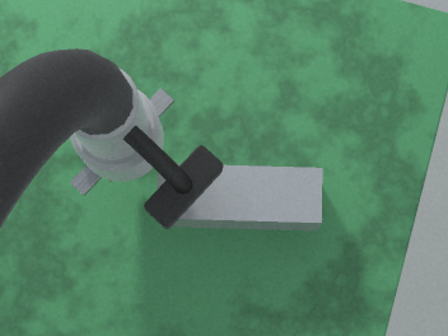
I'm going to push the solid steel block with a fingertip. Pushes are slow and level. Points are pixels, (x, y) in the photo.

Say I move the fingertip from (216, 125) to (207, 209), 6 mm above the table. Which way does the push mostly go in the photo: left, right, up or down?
down

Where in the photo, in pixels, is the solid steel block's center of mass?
(239, 198)

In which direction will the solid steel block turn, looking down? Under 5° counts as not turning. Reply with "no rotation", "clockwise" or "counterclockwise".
counterclockwise
